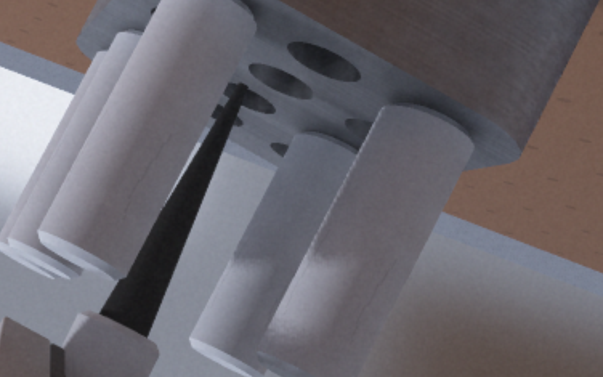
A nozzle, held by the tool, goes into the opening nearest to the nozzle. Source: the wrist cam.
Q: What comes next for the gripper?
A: Shift the nozzle 4.4 mm to the right and 1.4 mm further from the camera. Then guide it straight in.

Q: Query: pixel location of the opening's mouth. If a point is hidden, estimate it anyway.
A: [281, 81]

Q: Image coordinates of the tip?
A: [243, 85]

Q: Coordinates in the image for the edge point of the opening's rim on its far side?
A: [275, 90]

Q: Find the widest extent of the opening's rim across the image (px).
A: 72 px

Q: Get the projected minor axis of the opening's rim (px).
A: 21 px

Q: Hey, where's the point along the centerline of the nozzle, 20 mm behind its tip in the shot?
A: [179, 212]

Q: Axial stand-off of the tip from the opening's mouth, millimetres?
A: 3.2 mm

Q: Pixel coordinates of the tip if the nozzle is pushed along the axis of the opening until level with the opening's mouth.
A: [254, 65]
